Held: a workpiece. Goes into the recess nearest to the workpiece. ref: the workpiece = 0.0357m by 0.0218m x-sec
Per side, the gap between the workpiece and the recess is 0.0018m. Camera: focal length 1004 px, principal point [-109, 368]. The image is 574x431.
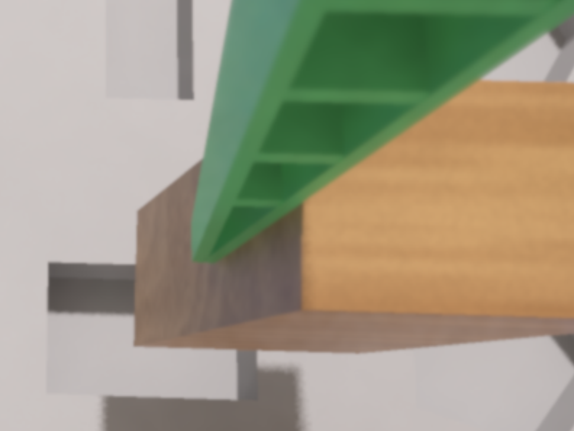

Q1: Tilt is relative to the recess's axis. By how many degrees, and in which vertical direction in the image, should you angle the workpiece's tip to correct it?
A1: 7.4° down

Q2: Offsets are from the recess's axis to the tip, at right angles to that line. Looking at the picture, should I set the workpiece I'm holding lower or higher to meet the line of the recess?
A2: lower

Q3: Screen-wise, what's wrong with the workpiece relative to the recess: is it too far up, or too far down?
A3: It's too far up on the screen.

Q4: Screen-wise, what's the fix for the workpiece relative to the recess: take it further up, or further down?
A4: Take it further down on the screen.

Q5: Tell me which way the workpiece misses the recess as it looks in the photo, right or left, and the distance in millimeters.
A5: Right, 8.4 millimeters
